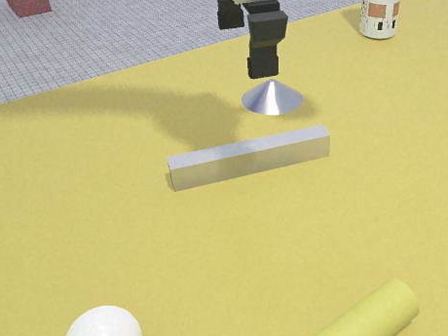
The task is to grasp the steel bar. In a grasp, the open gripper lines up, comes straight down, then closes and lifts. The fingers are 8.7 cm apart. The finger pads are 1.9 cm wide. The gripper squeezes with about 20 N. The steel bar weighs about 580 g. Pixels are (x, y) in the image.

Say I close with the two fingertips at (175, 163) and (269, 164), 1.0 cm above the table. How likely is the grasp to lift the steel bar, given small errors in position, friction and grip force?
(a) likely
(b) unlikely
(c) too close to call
b
